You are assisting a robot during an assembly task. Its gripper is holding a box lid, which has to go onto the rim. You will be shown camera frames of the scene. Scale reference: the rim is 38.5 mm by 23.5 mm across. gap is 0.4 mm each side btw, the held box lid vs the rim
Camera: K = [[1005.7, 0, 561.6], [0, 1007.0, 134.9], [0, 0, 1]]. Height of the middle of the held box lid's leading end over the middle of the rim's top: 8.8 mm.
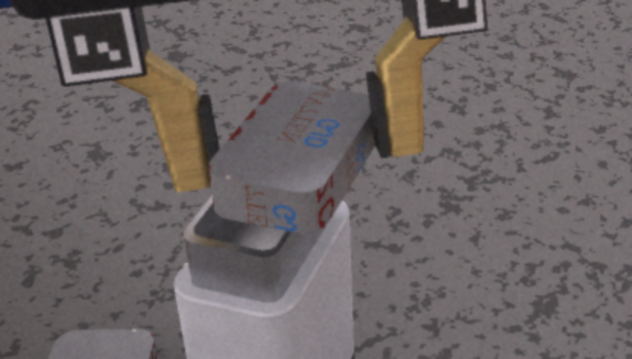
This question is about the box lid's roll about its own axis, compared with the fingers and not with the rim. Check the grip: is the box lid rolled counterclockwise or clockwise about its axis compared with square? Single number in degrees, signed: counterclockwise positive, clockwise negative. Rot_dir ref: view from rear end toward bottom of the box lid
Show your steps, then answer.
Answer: Across its bottom, its midline runs from [246, 163] to [352, 183]
Square in the fingers, that would run from [241, 180] to [355, 166]
So it's rolled about 29° clockwise
Answer: -29
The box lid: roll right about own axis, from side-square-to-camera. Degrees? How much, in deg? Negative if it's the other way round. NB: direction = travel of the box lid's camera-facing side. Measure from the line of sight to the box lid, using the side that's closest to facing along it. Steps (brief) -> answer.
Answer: Across its bottom, its midline runs from [246, 163] to [352, 183]
Square to the camera, that would run from [241, 177] to [356, 169]
So it's rolled about 25° left
Answer: -25
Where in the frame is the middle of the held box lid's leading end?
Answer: [299, 173]
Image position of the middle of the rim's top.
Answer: [261, 198]
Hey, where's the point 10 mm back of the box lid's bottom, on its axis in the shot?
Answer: [297, 139]
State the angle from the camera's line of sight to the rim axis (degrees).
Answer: 50°
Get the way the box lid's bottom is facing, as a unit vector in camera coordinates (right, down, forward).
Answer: [-0.09, 0.82, 0.57]
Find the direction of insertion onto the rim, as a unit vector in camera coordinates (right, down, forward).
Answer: [-0.10, 0.80, 0.59]
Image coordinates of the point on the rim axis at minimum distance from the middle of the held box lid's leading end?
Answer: [258, 170]
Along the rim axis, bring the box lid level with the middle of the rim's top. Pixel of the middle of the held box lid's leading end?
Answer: [301, 201]
